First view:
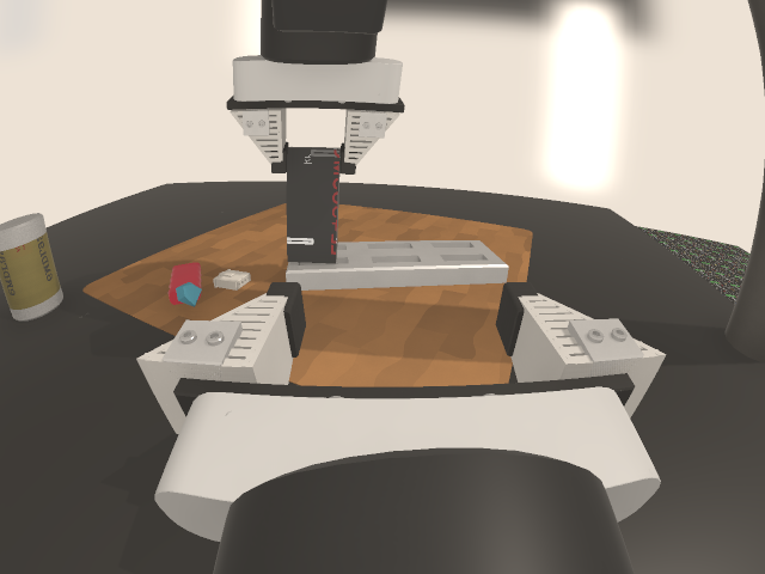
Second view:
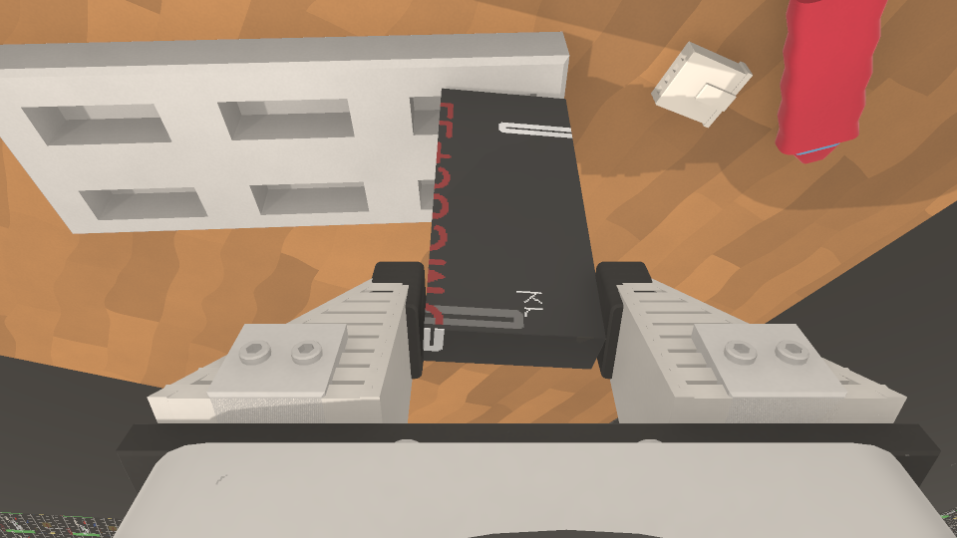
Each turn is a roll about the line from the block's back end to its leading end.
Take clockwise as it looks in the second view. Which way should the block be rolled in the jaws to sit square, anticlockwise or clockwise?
Anticlockwise
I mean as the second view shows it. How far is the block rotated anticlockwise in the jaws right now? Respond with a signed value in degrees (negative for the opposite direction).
-5.6
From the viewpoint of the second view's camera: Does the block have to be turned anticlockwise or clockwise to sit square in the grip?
Anticlockwise
